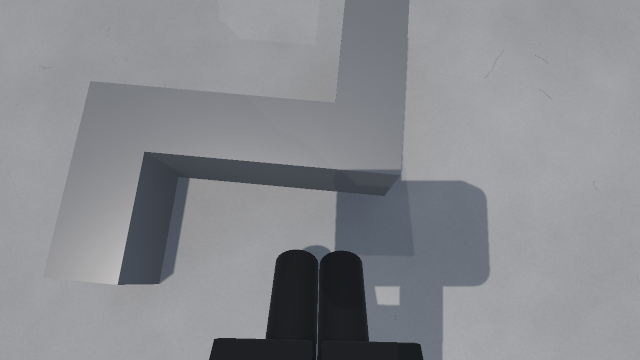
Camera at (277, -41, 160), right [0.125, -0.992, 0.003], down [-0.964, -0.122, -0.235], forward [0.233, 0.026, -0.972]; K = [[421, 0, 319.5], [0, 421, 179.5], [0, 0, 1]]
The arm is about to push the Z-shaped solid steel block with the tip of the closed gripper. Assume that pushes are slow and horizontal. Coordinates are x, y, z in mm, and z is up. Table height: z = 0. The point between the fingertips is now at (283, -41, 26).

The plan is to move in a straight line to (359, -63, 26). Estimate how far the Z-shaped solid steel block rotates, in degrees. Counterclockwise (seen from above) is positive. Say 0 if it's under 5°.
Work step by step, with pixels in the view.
The push goes from (319, 261) to (409, 50).
In the view, it goes mostly up.
The center of mass is at (249, 143). Projected to the push's height, it's at (245, 134).
The push's line passes right of the center of mass.
Pushing up, right of the center of mass, turns it counterclockwise.
Answer: 33
